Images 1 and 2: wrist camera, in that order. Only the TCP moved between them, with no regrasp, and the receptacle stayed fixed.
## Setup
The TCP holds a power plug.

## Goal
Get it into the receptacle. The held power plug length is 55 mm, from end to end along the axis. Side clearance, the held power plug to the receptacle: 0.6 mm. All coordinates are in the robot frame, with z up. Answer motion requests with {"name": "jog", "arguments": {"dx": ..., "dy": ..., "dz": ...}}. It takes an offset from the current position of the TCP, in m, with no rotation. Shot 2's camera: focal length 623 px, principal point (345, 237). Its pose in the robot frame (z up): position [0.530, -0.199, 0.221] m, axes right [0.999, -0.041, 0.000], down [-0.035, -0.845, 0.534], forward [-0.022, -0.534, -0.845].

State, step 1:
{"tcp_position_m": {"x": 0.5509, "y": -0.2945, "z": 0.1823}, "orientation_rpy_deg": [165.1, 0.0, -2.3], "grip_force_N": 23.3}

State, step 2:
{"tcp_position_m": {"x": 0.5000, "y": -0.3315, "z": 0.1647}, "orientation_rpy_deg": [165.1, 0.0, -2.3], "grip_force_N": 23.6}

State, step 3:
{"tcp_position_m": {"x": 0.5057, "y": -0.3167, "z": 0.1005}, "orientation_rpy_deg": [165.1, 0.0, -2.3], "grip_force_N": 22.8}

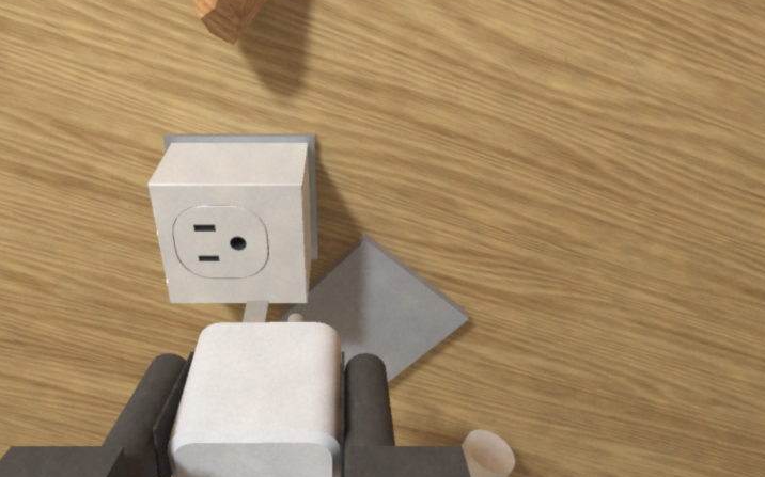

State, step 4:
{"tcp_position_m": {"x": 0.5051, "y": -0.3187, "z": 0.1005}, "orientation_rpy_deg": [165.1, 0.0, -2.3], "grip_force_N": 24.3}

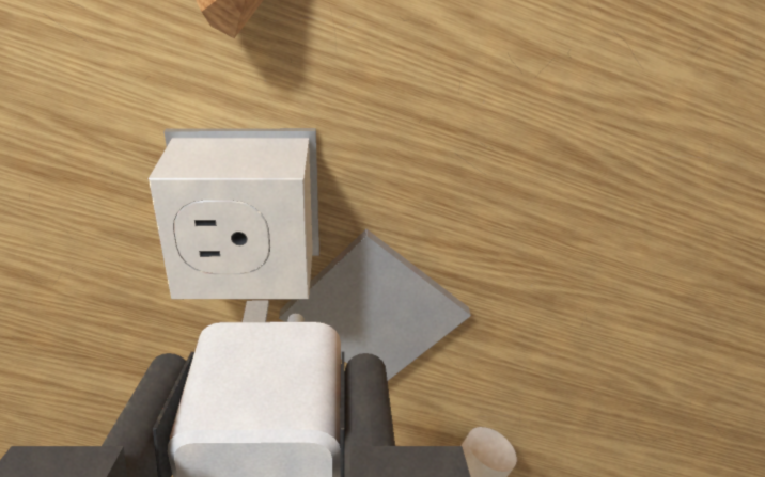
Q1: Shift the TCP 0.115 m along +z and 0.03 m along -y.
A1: {"name": "jog", "arguments": {"dx": 0.0000, "dy": -0.0300, "dz": 0.1150}}
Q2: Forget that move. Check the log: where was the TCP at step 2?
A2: {"x": 0.5000, "y": -0.3315, "z": 0.1647}
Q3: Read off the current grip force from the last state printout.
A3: 24.3 N
